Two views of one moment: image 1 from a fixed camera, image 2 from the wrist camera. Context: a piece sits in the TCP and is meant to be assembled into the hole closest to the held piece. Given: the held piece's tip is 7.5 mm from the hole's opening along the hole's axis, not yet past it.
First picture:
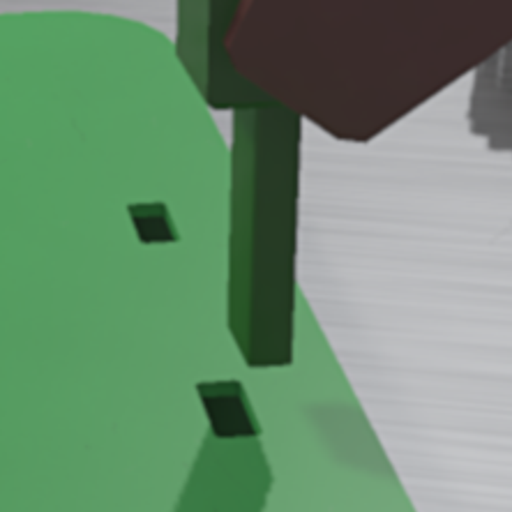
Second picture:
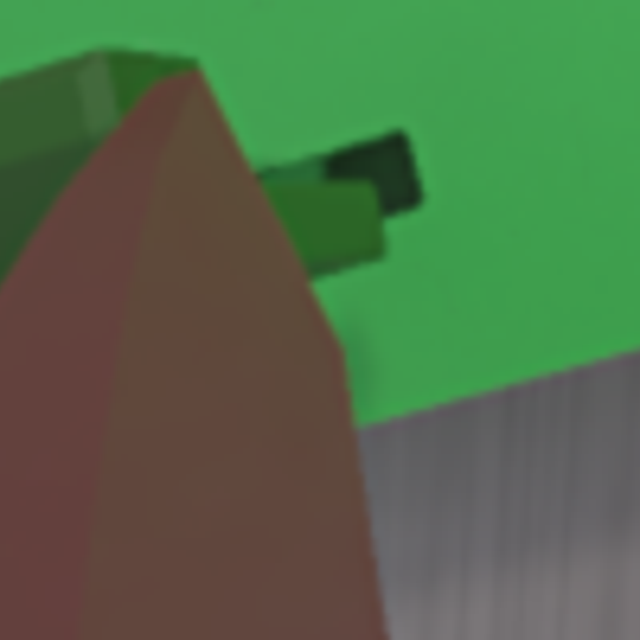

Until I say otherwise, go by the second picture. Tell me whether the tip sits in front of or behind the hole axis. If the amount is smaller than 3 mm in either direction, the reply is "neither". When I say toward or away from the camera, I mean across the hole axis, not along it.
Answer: neither
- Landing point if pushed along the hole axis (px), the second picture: (345, 237)
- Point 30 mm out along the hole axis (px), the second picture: (102, 204)
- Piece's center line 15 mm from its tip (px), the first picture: (263, 206)
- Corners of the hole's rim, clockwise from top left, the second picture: (244, 175), (407, 125), (428, 206), (263, 256)
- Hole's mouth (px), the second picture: (335, 191)
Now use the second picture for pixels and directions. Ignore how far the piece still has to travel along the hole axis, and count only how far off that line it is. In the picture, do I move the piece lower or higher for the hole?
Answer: Move it higher in the picture.
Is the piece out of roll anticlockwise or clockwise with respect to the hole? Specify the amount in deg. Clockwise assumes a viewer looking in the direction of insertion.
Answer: 0.0 deg
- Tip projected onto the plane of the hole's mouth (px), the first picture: (255, 406)
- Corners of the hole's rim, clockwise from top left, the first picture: (193, 382), (240, 379), (264, 435), (215, 439)
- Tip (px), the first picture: (258, 343)
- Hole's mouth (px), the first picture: (228, 408)
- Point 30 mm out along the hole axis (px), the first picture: (239, 141)
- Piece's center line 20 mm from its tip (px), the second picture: (160, 253)
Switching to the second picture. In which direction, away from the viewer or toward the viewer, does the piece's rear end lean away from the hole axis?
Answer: Toward
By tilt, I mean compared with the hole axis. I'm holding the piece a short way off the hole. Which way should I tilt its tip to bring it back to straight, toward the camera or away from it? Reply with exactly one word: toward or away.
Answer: toward
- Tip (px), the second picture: (296, 243)
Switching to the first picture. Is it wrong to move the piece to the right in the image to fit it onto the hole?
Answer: Yes
